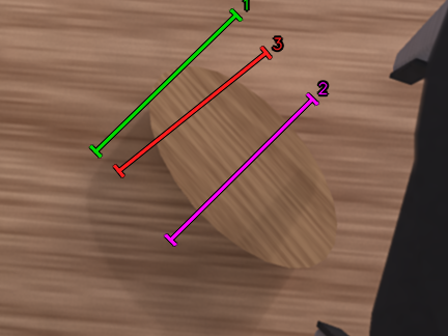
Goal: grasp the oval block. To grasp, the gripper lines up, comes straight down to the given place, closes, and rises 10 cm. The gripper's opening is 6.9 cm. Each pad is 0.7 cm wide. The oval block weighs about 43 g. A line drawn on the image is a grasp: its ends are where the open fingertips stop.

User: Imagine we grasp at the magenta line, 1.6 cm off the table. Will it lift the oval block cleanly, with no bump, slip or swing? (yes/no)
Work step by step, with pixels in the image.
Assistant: Open fingertips: [170, 240] and [312, 99]
Way in: clear.
The fingers overlap it by 1.2 cm from their tips.
Width at the pads: 4.0 cm
Once gripped, the pads press on it head-on.
Weight: about 43 g
Center of mass: [237, 166], 0.2 cm horizontally from the middle of where it's gripped
The pads can hold that.
Answer: yes
